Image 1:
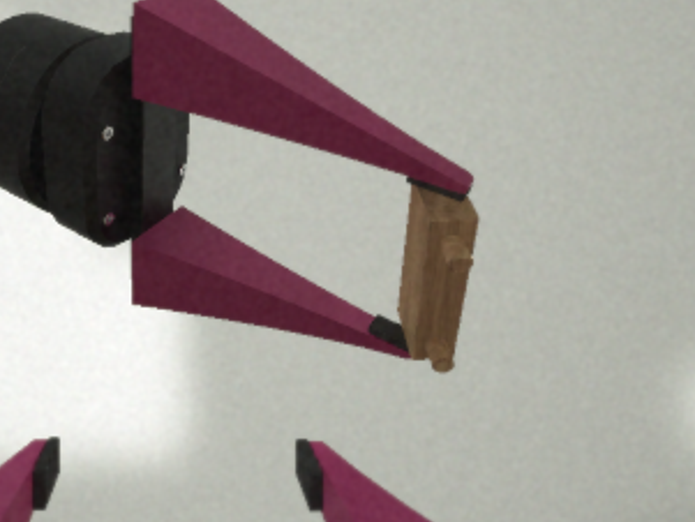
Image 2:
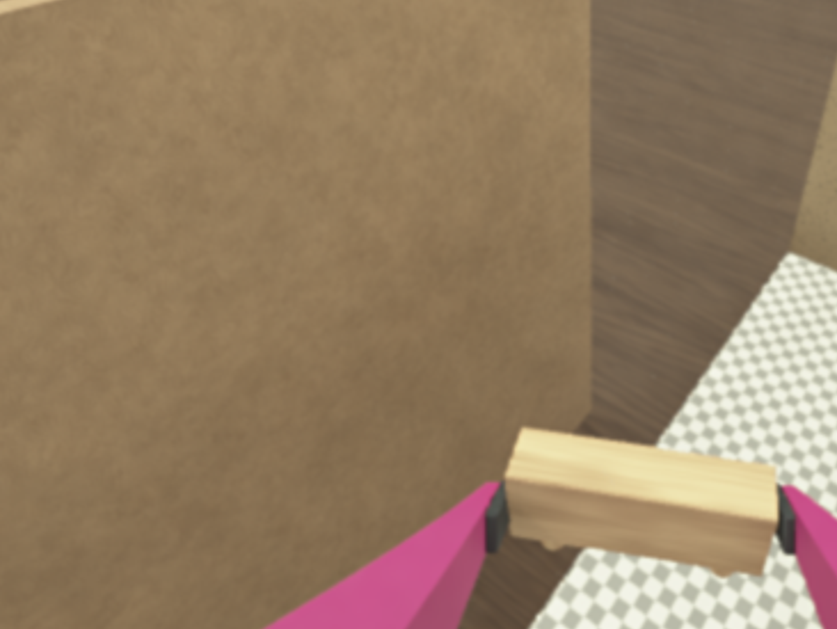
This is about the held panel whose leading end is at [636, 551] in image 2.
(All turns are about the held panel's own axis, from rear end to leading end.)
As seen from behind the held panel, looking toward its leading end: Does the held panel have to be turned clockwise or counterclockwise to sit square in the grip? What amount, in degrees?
counterclockwise, 8°
